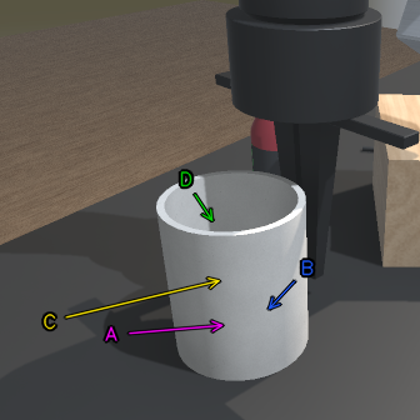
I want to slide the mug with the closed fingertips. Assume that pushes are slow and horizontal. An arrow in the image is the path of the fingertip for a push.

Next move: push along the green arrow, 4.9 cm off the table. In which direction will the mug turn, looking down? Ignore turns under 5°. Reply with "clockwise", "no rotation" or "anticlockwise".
no rotation
